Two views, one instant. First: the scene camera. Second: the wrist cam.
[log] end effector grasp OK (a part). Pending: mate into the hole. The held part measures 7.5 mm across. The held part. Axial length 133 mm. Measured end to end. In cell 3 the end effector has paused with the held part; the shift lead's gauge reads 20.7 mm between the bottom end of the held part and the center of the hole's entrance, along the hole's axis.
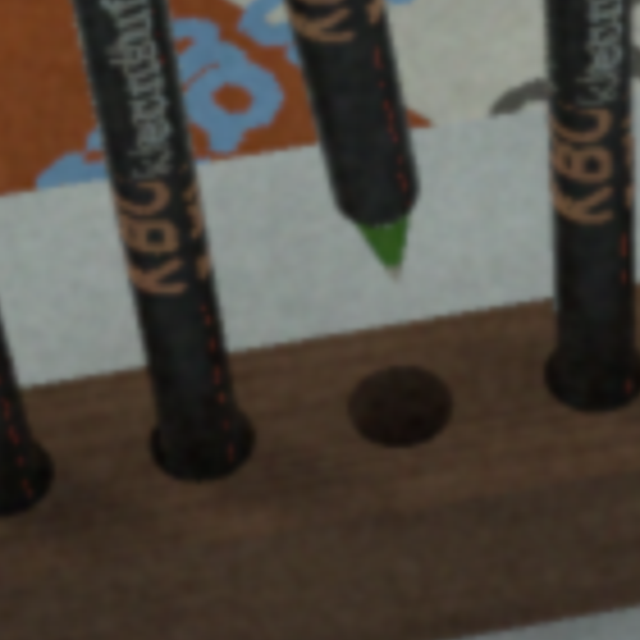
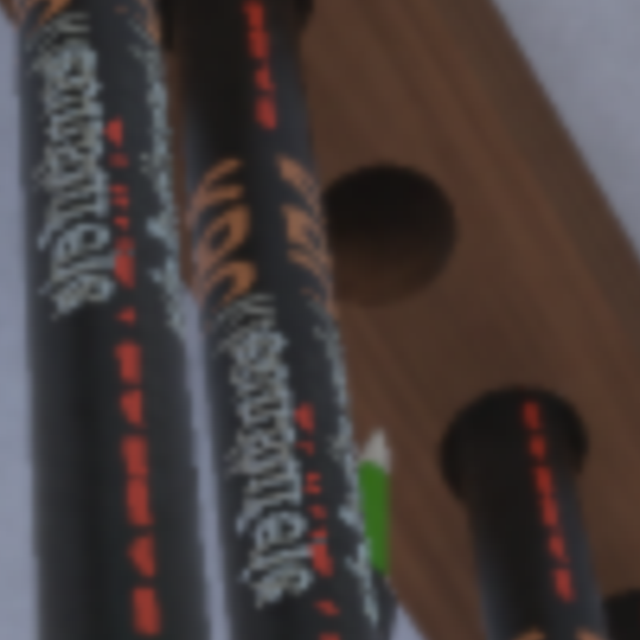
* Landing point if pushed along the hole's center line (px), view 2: (353, 259)
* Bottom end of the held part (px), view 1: (395, 278)
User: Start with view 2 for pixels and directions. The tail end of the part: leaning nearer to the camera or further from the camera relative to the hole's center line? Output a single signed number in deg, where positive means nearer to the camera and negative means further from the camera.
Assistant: -1
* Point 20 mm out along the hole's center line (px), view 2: (404, 406)
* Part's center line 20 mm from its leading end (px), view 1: (371, 168)
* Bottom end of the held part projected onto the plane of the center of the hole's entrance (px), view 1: (410, 422)
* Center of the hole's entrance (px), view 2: (378, 236)
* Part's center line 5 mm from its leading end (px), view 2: (365, 485)
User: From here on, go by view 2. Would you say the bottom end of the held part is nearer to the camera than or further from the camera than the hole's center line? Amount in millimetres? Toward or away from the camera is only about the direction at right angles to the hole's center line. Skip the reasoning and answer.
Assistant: Further, 1 mm
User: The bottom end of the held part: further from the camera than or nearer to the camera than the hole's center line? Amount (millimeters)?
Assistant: Further, 1 mm
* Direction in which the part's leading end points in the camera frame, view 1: [0.03, 0.36, 0.93]
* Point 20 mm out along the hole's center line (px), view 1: (386, 266)
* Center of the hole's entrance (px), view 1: (400, 406)
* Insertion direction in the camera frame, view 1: [0.00, 0.57, 0.82]
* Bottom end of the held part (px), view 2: (379, 436)
